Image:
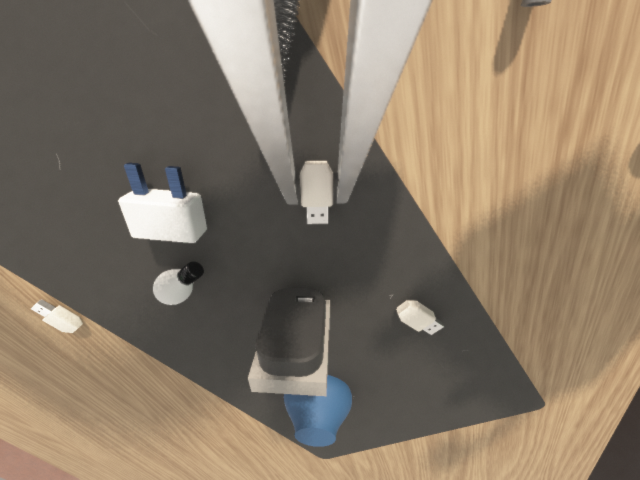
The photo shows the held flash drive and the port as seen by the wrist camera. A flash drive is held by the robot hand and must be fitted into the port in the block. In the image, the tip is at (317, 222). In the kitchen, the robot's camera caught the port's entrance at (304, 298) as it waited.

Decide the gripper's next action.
Twist the flash drive 5° clockwise, as seen from its tail end. Move the flash drive 9.9 mm left and 7.5 mm towards the camera. Then slide it straight in.

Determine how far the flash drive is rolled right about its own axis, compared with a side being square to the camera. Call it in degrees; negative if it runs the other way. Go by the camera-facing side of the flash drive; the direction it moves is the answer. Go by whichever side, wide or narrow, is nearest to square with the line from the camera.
0

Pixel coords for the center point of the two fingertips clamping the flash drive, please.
(317, 201)

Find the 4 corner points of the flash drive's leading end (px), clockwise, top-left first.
(307, 220), (327, 219), (328, 223), (307, 224)

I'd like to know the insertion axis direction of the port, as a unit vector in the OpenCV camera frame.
[0.02, 0.85, 0.53]

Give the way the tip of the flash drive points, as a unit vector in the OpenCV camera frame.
[0.02, 0.84, 0.54]

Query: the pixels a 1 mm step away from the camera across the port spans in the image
1.1

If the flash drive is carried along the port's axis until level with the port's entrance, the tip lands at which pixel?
(319, 290)
